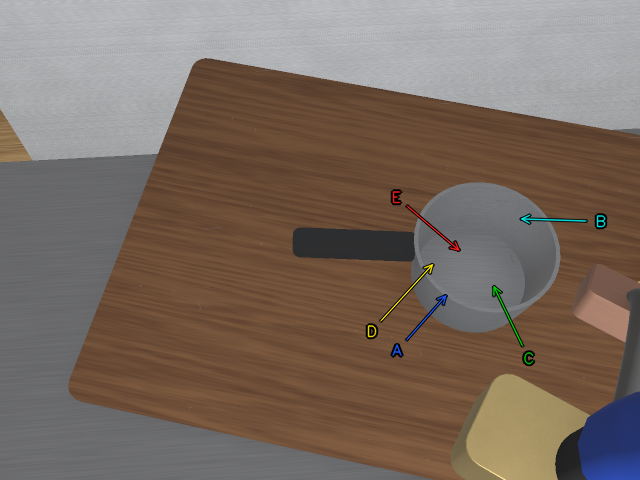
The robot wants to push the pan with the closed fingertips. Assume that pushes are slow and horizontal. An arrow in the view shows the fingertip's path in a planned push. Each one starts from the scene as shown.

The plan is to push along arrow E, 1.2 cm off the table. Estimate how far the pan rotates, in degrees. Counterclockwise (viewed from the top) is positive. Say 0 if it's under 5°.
-10

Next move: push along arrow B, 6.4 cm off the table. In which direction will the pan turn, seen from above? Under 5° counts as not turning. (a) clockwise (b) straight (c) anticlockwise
c

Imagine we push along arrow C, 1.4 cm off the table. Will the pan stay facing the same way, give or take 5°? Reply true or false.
false
